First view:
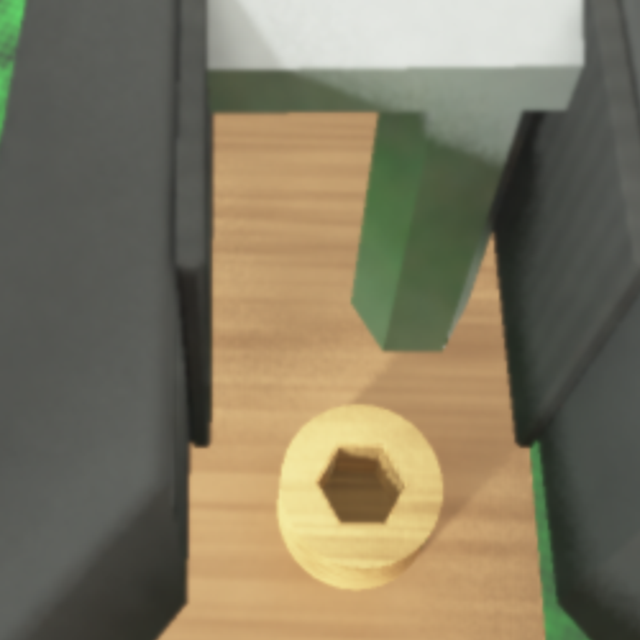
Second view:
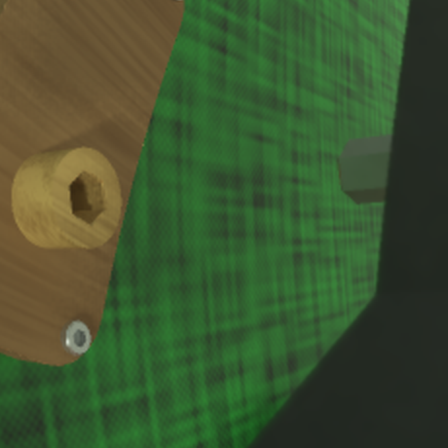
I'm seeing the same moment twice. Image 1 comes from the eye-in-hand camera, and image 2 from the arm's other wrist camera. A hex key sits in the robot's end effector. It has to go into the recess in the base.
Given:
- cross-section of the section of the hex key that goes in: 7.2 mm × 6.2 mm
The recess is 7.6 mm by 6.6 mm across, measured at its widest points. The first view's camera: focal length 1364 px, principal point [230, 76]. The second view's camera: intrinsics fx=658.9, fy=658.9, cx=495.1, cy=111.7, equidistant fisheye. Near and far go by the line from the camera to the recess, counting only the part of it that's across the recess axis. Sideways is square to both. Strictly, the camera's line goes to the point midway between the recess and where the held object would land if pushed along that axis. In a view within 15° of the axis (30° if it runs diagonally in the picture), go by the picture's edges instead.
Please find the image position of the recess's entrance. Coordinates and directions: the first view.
[361, 483]

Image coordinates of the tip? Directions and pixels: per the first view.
[408, 305]

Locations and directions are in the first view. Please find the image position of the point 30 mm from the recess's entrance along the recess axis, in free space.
[398, 371]

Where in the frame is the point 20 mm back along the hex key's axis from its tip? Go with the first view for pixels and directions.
[445, 154]

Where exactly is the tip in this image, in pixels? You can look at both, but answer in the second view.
[349, 172]

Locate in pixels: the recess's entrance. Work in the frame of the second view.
[88, 197]

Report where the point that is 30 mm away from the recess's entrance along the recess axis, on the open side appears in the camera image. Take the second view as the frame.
[261, 184]

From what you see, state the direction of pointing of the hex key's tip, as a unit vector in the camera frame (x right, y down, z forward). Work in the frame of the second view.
[-0.97, 0.12, 0.21]

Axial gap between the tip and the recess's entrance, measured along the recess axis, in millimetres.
41.7 mm

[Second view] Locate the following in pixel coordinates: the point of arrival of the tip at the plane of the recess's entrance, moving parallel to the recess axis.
[86, 194]

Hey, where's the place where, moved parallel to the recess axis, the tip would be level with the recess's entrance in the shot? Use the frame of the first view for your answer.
[355, 481]

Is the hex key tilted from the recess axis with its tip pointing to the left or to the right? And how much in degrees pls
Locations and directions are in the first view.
1 degree right

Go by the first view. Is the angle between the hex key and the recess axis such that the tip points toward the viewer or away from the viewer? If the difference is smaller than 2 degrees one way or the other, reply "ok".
ok
